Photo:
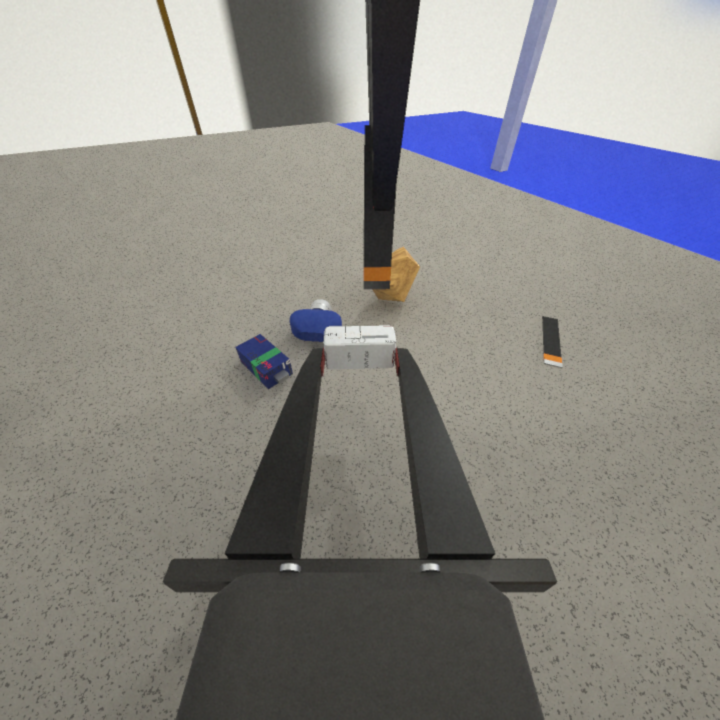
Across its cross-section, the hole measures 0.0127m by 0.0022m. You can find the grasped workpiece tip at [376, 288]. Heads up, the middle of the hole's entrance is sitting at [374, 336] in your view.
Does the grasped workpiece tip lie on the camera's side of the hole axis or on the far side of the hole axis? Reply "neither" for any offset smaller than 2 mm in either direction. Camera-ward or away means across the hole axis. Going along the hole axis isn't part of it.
neither
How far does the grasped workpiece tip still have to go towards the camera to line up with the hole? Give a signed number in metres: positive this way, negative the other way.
0.000
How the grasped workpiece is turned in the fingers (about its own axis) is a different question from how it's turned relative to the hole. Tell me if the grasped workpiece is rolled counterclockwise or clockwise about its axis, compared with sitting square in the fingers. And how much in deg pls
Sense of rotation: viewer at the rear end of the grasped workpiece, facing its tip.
counterclockwise, 0.2°
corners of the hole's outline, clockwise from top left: [361, 335], [387, 335], [388, 337], [362, 338]
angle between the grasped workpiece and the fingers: 0.4°
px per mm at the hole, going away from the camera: 1.2
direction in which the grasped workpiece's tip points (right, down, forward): [0.00, 0.77, 0.64]
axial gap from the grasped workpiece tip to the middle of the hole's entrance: 0.026 m
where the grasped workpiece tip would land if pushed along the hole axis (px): [374, 336]
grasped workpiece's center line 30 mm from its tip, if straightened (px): [379, 216]
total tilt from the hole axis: 0.4°
